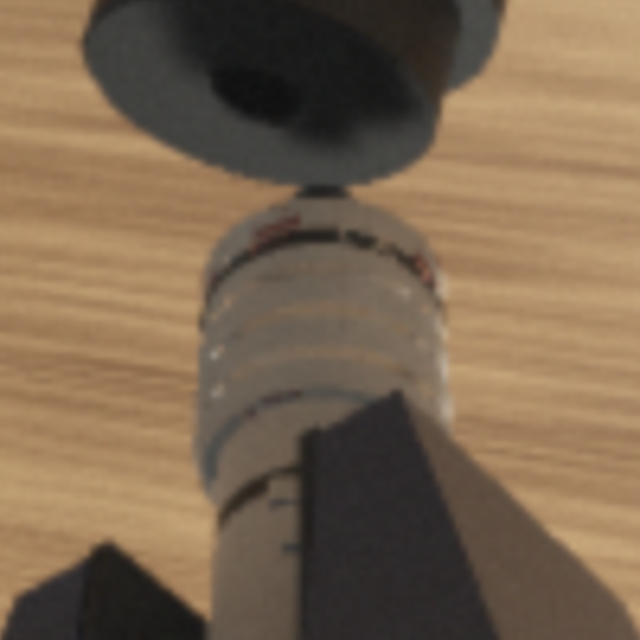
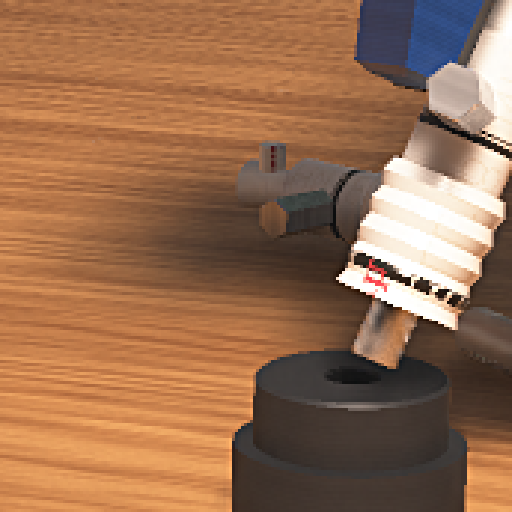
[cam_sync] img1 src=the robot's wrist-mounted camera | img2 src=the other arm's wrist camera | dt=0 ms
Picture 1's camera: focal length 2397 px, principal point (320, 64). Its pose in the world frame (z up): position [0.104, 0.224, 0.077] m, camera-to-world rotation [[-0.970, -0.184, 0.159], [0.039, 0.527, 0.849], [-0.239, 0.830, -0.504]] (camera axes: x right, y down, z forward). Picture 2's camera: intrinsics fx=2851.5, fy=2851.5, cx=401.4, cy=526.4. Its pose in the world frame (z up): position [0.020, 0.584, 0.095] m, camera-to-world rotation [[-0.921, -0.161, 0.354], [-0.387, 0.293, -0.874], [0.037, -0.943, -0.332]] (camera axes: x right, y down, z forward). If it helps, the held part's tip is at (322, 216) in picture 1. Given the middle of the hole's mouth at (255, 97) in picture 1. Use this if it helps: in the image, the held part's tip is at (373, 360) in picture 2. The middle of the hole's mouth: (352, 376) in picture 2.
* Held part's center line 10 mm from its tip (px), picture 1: (322, 345)
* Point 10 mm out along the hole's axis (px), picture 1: (206, 260)
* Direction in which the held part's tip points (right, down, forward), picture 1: [0.00, -0.61, 0.80]
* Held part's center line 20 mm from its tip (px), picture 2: (454, 169)
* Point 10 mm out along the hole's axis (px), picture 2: (355, 278)
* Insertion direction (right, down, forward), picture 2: [-0.04, 0.94, 0.33]
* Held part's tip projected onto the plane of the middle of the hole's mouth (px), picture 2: (372, 395)
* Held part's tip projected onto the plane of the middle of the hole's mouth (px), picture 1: (338, 160)
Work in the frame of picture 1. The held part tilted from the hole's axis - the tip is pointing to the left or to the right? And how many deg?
10° left
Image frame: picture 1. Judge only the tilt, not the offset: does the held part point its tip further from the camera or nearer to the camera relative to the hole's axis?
Further
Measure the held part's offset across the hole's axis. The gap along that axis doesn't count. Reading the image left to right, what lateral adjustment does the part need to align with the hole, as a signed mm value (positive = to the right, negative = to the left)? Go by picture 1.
-5 mm
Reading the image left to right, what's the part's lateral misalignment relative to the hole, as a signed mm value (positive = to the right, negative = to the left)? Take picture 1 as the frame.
+5 mm
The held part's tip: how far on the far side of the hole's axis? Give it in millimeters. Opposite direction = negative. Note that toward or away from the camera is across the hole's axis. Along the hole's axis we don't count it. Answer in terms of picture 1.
4
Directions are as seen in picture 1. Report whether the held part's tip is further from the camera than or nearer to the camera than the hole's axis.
Further
